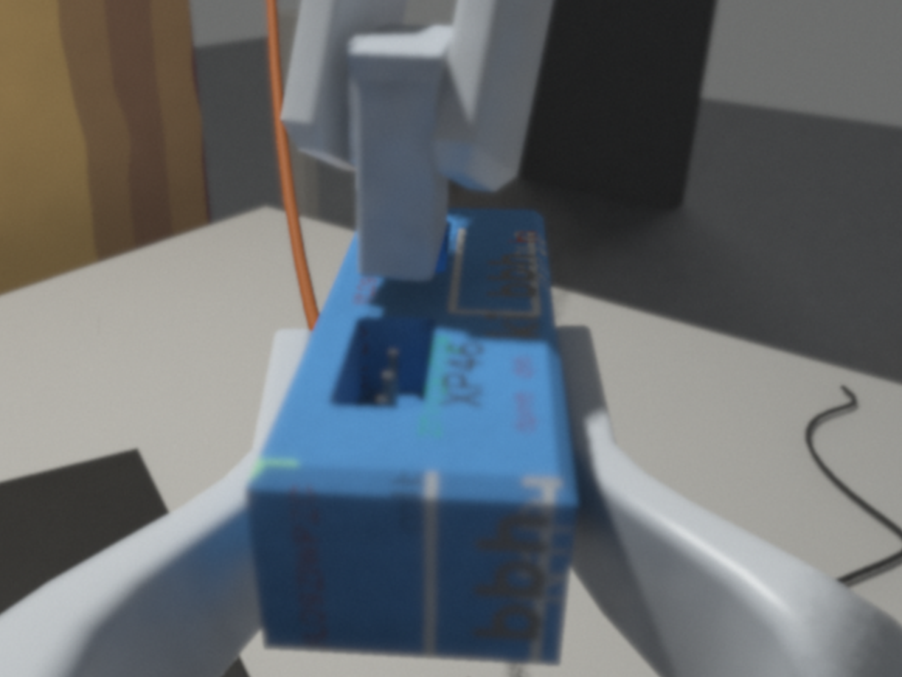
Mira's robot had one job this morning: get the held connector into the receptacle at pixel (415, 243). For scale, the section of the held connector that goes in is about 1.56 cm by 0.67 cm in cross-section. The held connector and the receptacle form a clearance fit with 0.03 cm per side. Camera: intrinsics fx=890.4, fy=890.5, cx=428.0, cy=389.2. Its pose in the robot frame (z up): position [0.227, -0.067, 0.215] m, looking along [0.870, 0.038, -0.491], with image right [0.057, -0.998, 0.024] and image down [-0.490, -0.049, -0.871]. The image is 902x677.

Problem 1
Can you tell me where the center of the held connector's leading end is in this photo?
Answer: [405, 249]

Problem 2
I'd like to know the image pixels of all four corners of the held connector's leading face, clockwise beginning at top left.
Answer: [383, 220], [447, 224], [431, 282], [356, 277]

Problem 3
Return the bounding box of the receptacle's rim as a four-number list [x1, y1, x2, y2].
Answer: [373, 219, 452, 272]

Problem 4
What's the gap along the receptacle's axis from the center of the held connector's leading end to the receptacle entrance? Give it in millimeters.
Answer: 3.8 mm

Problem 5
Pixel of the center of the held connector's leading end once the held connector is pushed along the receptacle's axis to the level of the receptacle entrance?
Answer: [405, 285]

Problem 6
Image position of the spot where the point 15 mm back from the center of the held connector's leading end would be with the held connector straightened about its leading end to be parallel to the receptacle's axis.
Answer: [403, 87]

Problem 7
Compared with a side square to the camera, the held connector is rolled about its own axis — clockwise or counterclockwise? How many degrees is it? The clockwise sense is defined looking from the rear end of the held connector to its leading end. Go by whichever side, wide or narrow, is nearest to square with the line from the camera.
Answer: clockwise, 7 deg

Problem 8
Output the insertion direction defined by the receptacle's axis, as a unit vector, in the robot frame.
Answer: [0.00, -0.02, -1.00]

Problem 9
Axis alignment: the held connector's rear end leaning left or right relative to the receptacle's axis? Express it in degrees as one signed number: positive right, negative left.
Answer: 1

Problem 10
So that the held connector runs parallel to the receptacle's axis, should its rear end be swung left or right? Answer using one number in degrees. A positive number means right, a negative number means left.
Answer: -1

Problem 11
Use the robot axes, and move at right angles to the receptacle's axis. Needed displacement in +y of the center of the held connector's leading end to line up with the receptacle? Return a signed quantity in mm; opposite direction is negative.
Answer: -0.2

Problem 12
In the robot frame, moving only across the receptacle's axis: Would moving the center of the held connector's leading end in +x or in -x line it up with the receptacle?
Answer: +x

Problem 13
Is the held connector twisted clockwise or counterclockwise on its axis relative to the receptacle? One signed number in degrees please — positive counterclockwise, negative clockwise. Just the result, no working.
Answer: -2

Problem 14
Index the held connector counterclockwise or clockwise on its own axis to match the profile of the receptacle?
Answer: counterclockwise

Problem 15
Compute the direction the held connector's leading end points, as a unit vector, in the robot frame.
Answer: [0.00, 0.00, -1.00]

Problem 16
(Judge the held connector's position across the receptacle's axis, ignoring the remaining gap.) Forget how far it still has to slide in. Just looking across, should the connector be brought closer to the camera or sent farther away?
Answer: farther away

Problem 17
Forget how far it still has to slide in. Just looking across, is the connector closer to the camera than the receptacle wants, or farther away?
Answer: closer

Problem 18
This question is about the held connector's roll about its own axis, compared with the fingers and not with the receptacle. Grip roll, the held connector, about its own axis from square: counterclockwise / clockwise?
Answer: counterclockwise
